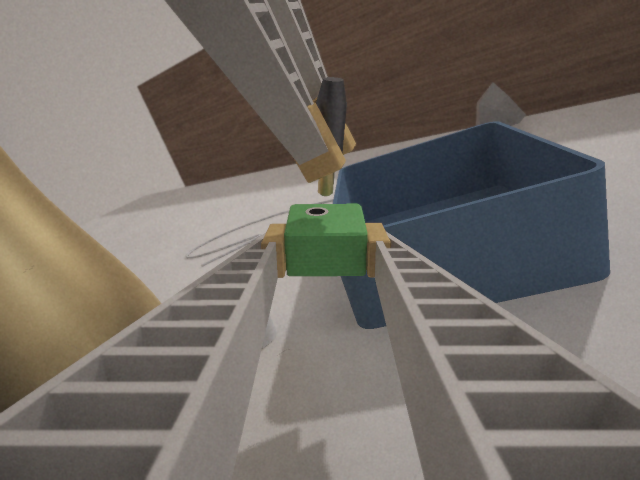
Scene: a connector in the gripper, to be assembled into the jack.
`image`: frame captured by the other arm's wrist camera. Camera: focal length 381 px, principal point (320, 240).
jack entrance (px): (316, 211)
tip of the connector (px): (325, 193)
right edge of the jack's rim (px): (324, 211)
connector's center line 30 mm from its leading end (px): (331, 107)
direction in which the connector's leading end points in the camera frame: [-0.06, 0.83, 0.55]
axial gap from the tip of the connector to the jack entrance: 7 mm
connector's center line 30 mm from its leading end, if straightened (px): (324, 105)
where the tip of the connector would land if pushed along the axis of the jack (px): (325, 213)
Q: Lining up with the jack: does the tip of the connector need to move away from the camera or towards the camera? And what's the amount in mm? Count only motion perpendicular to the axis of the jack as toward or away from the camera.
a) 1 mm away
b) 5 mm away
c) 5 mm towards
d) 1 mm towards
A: a
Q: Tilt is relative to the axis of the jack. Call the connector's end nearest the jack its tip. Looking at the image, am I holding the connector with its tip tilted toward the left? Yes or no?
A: Yes
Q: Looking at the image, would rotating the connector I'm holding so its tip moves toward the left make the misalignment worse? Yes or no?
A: Yes
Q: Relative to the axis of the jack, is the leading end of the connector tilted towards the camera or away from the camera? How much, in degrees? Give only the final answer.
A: away, 7°
